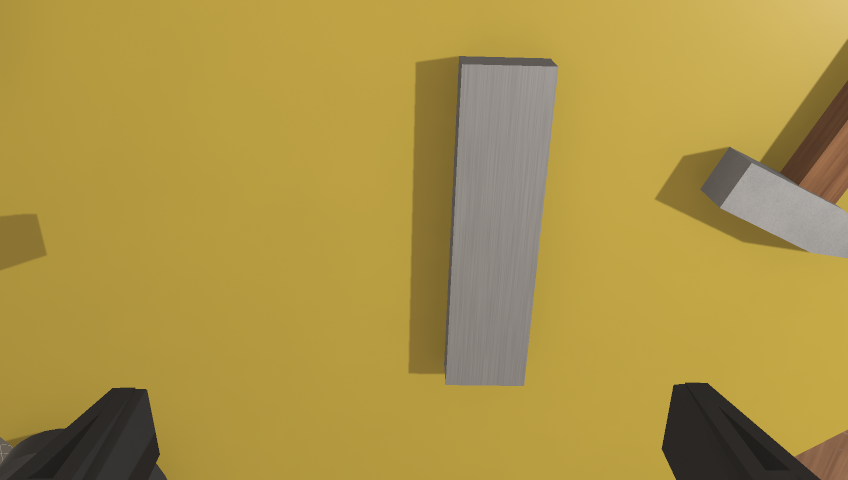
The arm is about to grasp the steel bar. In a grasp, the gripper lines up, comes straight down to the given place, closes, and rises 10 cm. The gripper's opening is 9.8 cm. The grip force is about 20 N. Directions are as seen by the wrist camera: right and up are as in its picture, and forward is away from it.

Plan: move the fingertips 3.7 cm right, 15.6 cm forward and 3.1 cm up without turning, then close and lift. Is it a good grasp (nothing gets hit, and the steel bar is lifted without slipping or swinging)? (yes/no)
no
